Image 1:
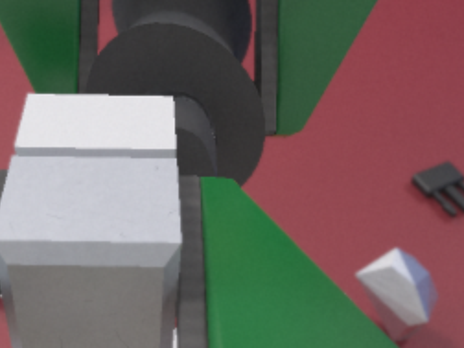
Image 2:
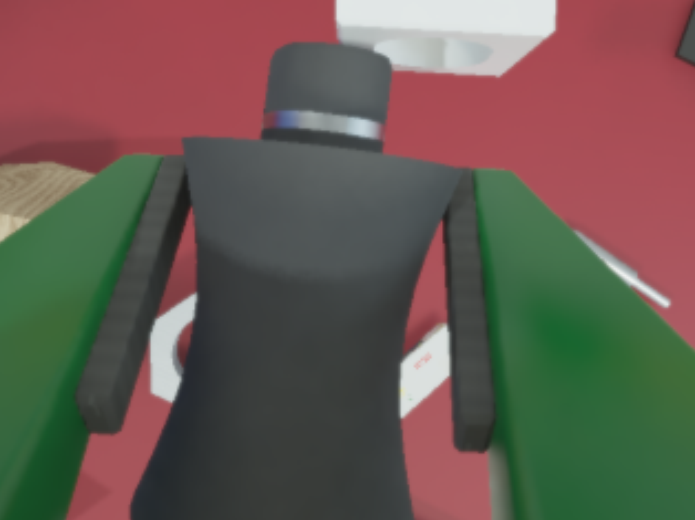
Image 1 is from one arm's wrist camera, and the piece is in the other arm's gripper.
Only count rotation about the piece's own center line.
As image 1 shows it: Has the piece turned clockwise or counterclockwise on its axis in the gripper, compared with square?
counterclockwise
